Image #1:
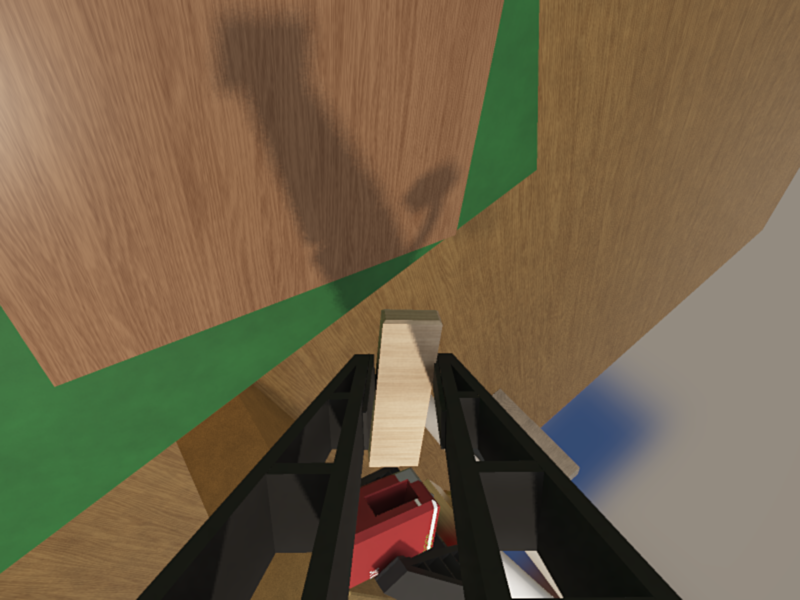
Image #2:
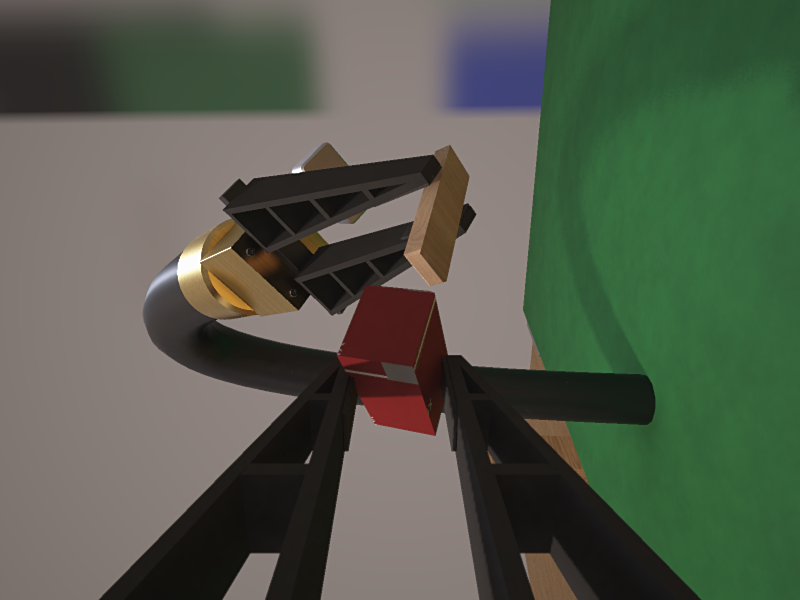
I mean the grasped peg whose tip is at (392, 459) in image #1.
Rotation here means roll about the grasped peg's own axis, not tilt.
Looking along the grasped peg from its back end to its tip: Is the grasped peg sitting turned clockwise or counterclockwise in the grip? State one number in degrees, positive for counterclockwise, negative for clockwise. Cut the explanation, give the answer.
6
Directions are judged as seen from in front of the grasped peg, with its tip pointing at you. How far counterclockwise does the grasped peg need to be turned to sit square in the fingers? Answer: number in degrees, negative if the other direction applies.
6
